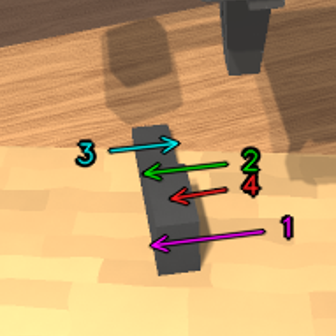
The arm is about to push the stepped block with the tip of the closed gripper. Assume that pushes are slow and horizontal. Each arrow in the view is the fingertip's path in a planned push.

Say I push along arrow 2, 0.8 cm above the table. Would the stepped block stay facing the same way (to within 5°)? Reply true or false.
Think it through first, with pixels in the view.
The push goes from (226, 164) to (145, 173).
In the view, it goes mostly left.
The center of mass is at (167, 202). Projected to the push's height, it's at (167, 211).
The push's line passes above the center of mass.
Pushing left, above the center of mass, turns it counterclockwise.
Answer: false
